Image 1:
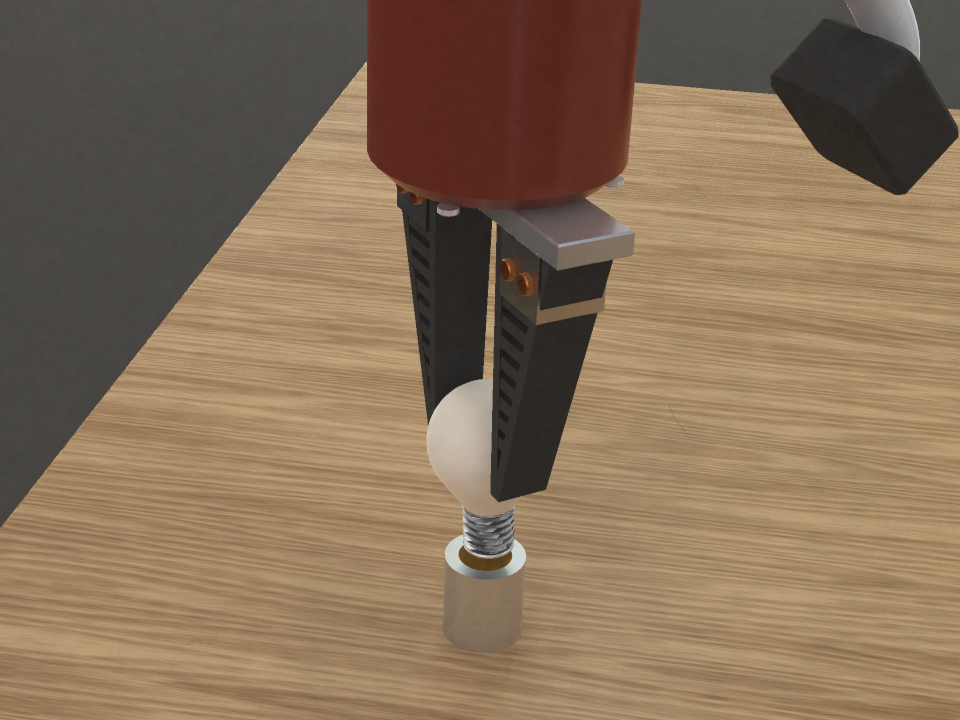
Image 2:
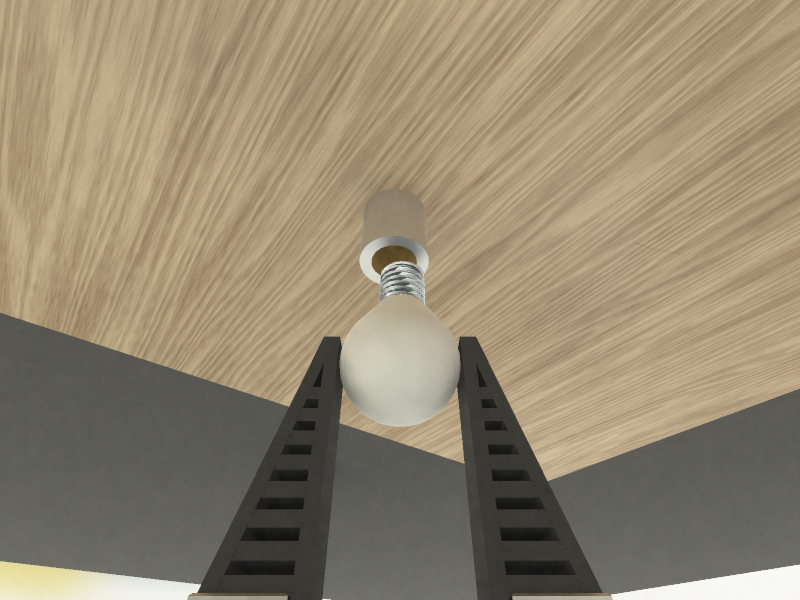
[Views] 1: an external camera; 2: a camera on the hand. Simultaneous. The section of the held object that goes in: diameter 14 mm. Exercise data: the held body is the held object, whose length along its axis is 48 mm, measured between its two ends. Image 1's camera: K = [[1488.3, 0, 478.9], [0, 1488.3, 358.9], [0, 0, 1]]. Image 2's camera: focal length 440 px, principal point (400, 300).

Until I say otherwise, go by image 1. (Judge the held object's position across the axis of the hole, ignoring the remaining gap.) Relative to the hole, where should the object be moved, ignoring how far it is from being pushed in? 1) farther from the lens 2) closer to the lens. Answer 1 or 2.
1
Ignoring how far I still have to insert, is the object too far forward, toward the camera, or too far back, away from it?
It's too far forward.
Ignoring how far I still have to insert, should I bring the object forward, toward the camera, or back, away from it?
I should bring it back.
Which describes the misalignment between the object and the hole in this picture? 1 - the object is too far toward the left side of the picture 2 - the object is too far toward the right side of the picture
2
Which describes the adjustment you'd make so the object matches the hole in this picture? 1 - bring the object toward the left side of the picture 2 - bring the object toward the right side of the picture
1
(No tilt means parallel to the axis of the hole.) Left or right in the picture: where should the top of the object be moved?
Right
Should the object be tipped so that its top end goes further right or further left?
right
